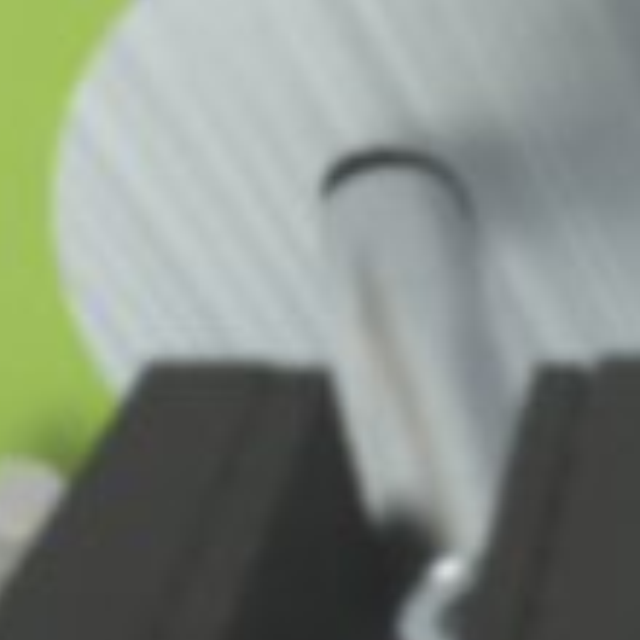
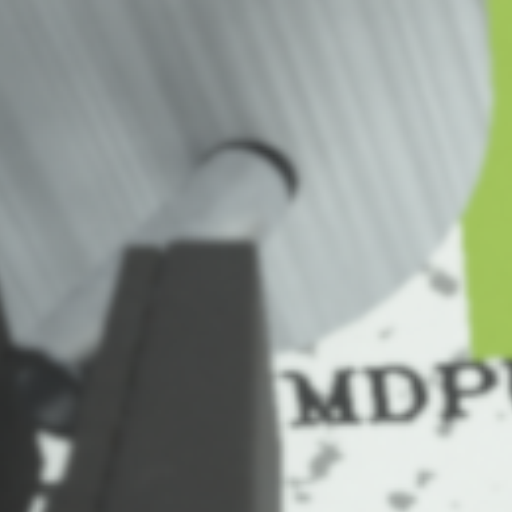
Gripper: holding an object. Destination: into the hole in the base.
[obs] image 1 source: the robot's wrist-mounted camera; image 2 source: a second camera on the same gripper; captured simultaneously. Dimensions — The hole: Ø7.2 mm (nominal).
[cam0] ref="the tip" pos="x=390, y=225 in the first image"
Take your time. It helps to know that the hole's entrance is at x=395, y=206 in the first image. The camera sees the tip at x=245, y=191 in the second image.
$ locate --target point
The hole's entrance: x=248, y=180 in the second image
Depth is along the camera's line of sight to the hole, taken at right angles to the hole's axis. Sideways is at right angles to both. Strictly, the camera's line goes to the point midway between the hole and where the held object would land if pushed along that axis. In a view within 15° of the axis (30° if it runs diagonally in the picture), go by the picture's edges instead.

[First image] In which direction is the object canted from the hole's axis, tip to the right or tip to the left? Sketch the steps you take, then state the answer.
Tip at x=390, y=225
20 mm back along its center line: x=468, y=539
If it were straight, that would be at x=274, y=545
The difference has a component of 180.9 px to the right
At about 25.41 px/mm, that's 180.9 / 25.41 = 7.1 mm
Its back end leans asin(7.1 / 20) = 21° that way, so its tip points to the left
Final answer: left
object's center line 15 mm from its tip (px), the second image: x=131, y=310
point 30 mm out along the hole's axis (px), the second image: x=184, y=499
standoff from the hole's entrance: 1.4 mm
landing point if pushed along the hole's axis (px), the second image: x=248, y=180
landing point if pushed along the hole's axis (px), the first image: x=396, y=206
